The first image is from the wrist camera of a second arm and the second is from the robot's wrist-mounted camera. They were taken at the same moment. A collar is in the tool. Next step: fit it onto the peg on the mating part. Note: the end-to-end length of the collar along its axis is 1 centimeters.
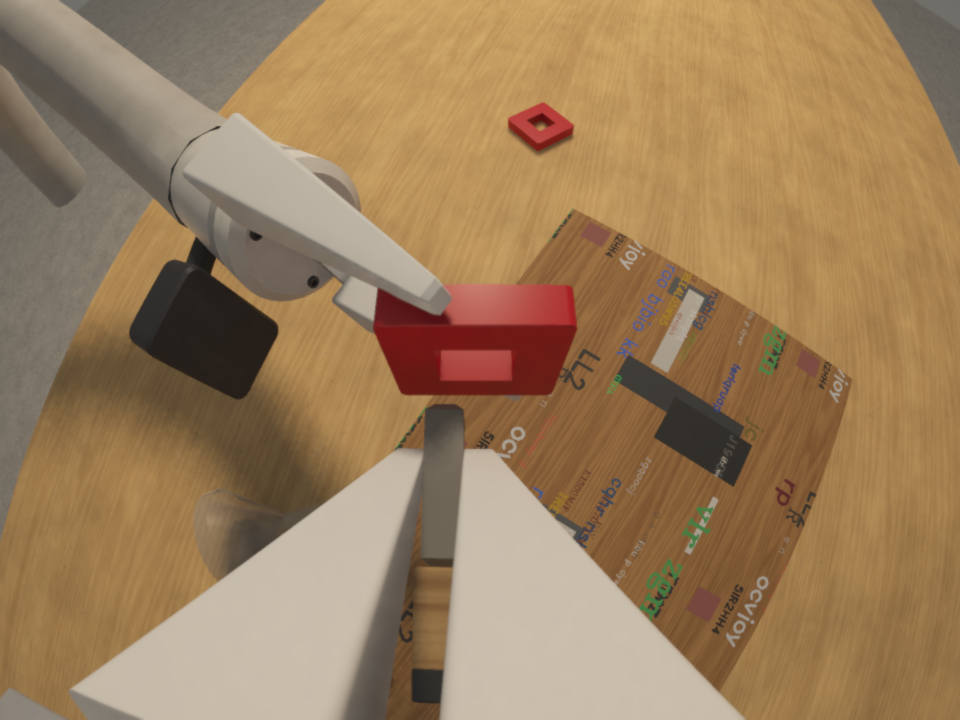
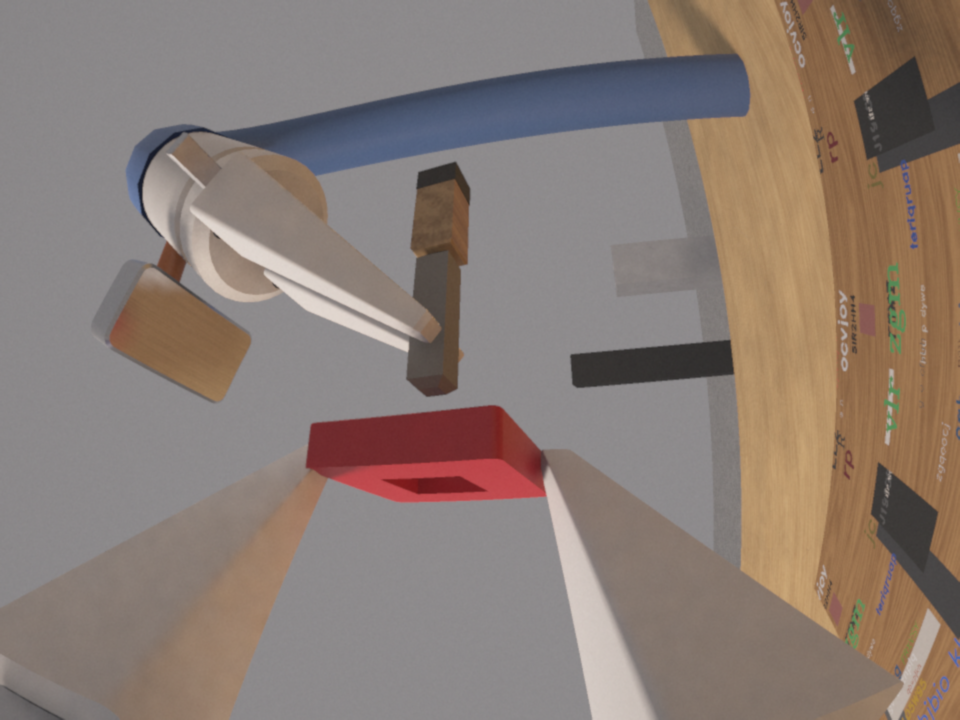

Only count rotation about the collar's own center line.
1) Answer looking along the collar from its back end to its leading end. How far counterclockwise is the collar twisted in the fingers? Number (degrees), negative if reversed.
20.4
